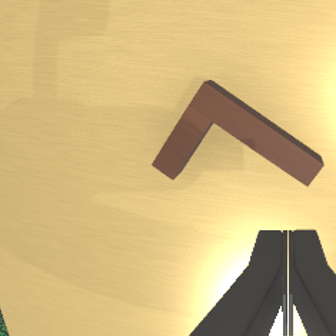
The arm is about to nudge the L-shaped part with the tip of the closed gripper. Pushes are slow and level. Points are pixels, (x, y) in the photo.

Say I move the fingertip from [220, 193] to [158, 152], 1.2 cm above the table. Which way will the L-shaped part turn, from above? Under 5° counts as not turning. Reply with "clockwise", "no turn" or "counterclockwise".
clockwise
